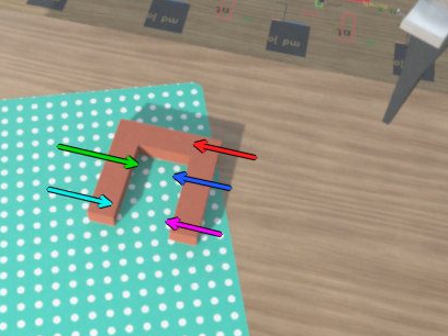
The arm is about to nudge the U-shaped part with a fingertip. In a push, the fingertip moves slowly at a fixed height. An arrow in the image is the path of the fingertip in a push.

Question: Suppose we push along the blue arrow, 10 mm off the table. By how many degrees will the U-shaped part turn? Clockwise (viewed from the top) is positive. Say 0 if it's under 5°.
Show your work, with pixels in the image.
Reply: The push goes from (229, 188) to (175, 176).
In the image, it goes mostly left.
The center of mass is at (158, 172).
The push's line passes through the center of mass.
Pushing left, through the center of mass, slides it with almost no turn.
Answer: 0
